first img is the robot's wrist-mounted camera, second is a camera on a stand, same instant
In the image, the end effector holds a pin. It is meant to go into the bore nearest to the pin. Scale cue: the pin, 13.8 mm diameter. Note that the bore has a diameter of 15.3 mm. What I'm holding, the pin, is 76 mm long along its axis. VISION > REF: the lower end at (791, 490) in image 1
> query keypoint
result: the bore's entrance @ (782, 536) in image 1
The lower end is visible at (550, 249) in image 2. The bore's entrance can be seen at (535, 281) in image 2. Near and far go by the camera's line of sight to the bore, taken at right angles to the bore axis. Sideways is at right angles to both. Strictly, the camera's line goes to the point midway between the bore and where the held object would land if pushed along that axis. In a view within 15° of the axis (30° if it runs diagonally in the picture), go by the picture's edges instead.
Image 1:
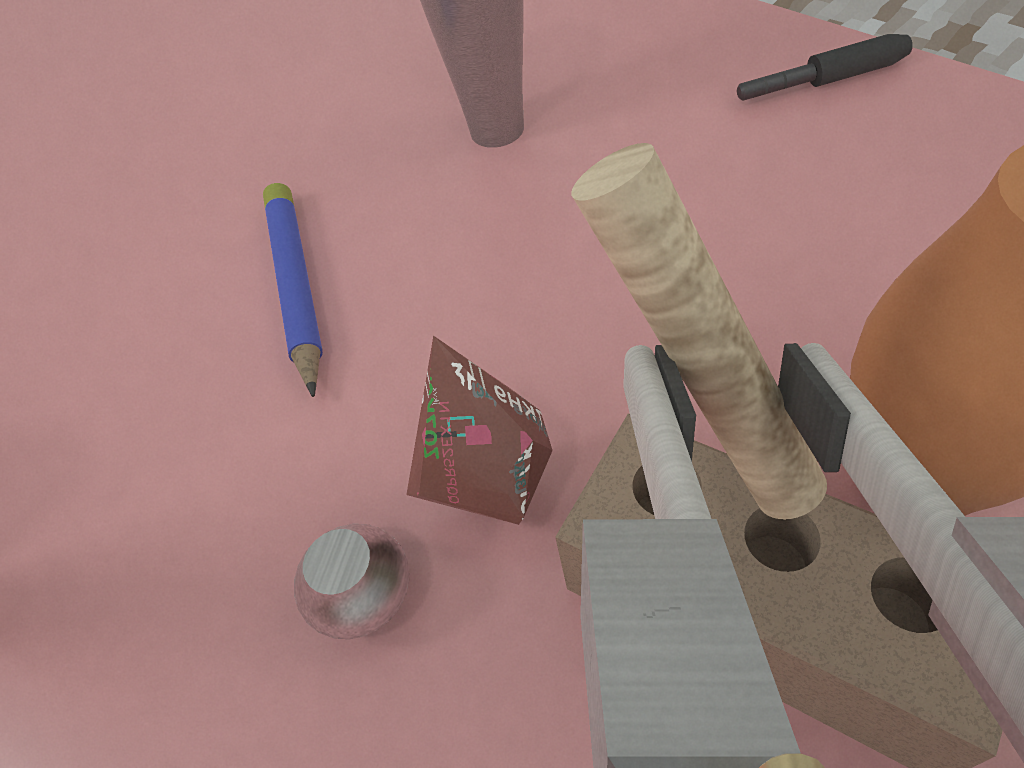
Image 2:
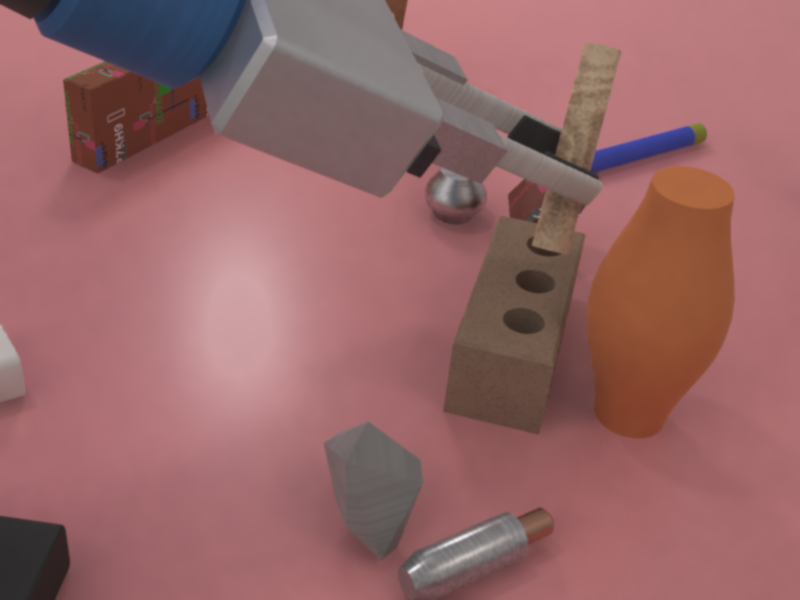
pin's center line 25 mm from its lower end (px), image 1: (742, 404)
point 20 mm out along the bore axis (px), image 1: (797, 493)
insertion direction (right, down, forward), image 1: [0.14, 0.57, 0.81]
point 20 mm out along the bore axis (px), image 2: (543, 237)
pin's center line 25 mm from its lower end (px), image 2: (567, 184)
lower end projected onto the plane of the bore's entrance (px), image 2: (543, 281)
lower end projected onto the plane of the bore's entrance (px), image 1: (780, 521)
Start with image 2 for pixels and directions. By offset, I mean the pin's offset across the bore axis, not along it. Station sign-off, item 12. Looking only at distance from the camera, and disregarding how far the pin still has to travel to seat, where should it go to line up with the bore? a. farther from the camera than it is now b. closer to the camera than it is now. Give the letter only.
b
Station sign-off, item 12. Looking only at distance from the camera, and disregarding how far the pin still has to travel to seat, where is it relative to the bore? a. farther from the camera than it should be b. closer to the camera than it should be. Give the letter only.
a
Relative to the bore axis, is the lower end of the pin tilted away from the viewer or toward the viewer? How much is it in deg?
30 degrees toward
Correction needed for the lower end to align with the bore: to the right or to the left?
left
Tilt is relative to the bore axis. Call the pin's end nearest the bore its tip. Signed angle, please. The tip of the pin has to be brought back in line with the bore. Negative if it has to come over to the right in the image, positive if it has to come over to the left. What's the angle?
-3°
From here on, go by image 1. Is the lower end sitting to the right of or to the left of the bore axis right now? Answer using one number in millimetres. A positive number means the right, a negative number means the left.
-1
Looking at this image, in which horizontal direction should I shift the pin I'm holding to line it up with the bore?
To the right.
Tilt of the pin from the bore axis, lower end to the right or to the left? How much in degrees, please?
30 degrees right
